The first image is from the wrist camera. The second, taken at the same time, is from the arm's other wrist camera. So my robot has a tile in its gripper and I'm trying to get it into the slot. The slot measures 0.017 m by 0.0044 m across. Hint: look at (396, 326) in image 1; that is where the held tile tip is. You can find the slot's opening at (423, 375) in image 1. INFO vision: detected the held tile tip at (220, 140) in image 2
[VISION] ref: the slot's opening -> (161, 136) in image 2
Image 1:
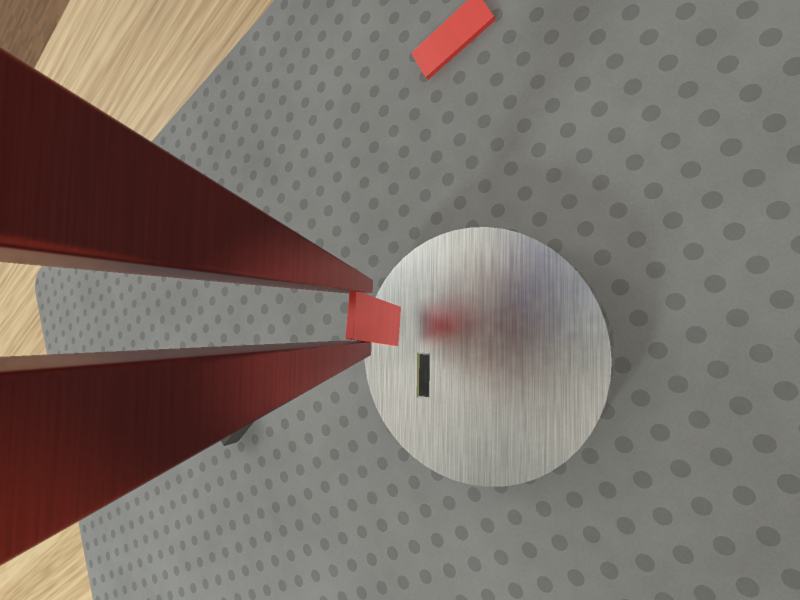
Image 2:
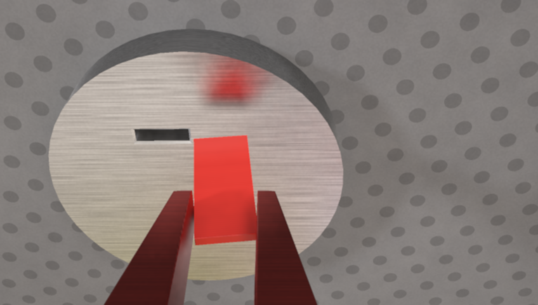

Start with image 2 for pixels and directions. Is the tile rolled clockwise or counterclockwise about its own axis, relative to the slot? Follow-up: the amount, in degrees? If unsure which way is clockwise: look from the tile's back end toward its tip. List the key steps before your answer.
Across its tip, its midline runs from (194, 141) to (247, 138)
Matched to the slot, that would run from (194, 142) to (247, 138)
So it's rolled about 1° clockwise
Answer: 1° clockwise
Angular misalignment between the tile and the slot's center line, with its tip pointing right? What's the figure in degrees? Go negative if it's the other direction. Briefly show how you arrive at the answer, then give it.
Tip at (220, 140)
30 mm back along its center line: (225, 219)
If it were straight, that would be at (211, 210)
The difference has a component of 16.2 px right
At about 4.03 px/mm, that's 16.2 / 4.03 = 4.0 mm
Its back end leans asin(4.0 / 30) = 8° that way, so its tip points left
Answer: -8
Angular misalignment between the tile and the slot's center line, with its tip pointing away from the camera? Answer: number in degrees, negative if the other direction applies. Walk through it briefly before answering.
If it were straight, the tile would be seen about 36° from end-on
It's seen about 41° from end-on
Its back end leans 41 - 36 = 5° farther from the camera, so its tip points closer to the camera
Answer: -5
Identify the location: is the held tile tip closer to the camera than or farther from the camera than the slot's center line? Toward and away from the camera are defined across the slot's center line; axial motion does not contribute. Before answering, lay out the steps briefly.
Image 2: tip at (220, 140), slot at (161, 136)
Image 1: tip at (396, 326), slot at (423, 375)
Let g be the gap along the axis, d the offset away from image 2's camera, and s the offset to the right in image 2
s ≈ 17.5 mm
In image 2 it looks -3.6 mm out along the axis: 0.59 g + 0.8 d - 0.07 s = -3.6
In image 1 it looks 5.8 mm out along the axis: 0.46 g - 0.76 d - 0.45 s = 5.8
Solving: g = 11.2 mm, d = -11.2 mm
Answer: Closer
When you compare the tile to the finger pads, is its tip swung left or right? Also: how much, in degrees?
6° left
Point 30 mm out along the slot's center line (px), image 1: (384, 384)
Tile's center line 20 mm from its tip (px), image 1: (373, 320)
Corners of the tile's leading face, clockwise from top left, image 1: (394, 306), (401, 306), (398, 346), (391, 345)
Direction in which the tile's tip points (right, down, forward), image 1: [0.39, 0.15, 0.91]
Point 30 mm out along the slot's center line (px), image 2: (143, 199)
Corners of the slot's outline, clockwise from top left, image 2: (133, 130), (188, 130), (189, 141), (135, 142)
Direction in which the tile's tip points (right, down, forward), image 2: [-0.11, -0.68, 0.73]
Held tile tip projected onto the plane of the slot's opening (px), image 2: (223, 119)
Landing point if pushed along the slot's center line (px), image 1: (410, 326)
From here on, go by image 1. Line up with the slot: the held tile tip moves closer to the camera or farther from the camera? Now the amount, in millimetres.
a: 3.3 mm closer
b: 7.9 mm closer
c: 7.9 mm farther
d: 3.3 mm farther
a
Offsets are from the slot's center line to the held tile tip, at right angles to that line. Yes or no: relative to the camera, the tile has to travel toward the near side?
Yes
